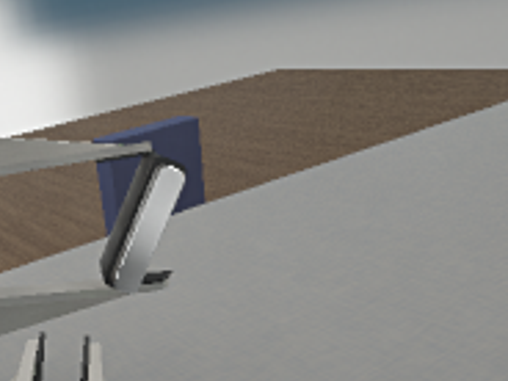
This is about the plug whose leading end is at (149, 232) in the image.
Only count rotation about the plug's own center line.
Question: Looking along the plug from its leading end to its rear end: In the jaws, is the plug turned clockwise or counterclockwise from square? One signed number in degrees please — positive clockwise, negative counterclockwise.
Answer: 31
